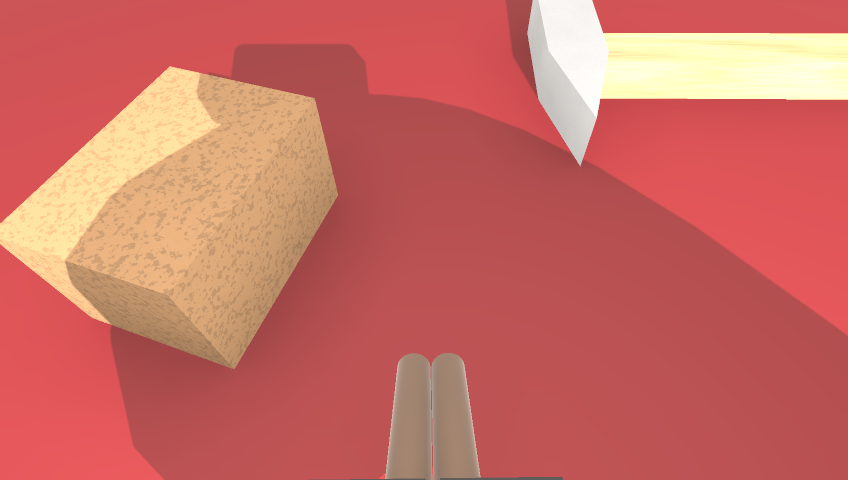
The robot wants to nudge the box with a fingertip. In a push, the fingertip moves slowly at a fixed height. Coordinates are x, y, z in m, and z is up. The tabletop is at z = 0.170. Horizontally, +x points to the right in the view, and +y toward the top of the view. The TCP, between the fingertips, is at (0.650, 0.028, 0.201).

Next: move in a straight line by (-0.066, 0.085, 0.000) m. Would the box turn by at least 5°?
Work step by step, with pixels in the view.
The push goes from (431, 376) to (243, 144).
In the view, it goes mostly up.
The center of mass is at (200, 210). Projected to the push's height, it's at (192, 197).
The push's line passes right of the center of mass.
Pushing up, right of the center of mass, turns it counterclockwise.
Answer: Yes.

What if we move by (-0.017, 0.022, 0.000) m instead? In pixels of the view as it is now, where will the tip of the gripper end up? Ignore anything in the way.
(367, 300)
